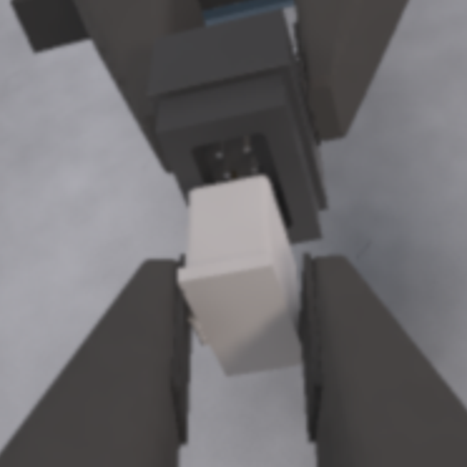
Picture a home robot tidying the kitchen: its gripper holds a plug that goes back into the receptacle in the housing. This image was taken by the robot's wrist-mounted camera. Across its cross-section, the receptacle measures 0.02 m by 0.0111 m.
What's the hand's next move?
It's lined up and straight, so guide it straight in.
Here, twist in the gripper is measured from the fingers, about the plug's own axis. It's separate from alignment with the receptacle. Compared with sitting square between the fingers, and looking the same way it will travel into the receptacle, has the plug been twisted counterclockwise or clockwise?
counterclockwise
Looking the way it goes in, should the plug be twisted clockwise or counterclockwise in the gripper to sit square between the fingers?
It should be twisted clockwise in the gripper.
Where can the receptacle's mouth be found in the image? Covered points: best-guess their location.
[244, 189]
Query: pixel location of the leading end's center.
[245, 231]
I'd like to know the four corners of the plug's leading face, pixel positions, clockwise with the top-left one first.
[187, 189], [266, 173], [297, 268], [226, 281]
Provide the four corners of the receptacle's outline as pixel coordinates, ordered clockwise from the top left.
[189, 147], [264, 131], [294, 227], [226, 240]
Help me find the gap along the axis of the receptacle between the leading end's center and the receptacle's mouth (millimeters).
8.7
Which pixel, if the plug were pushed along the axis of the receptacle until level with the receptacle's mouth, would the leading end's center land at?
[244, 189]
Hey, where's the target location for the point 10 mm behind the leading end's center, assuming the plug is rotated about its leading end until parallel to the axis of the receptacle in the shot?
[246, 285]
